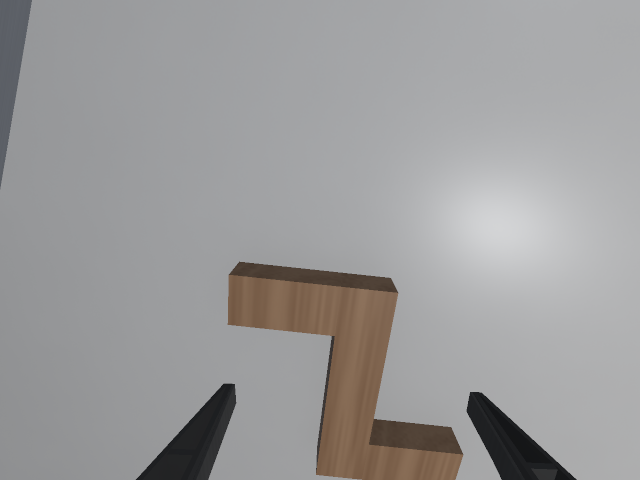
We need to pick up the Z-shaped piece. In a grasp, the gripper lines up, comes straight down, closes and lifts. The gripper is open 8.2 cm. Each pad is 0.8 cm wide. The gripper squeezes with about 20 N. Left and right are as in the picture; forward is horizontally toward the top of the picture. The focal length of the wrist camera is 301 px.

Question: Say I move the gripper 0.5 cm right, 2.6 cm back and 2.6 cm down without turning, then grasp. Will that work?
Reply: No.

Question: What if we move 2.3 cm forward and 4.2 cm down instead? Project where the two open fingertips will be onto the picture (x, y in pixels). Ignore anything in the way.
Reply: (258, 284) and (434, 289)

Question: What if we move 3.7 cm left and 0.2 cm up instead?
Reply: (130, 396) and (363, 404)

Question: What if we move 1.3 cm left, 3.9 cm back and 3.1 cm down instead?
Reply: (235, 408) and (402, 414)

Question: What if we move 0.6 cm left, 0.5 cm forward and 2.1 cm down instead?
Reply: (234, 345) and (431, 351)
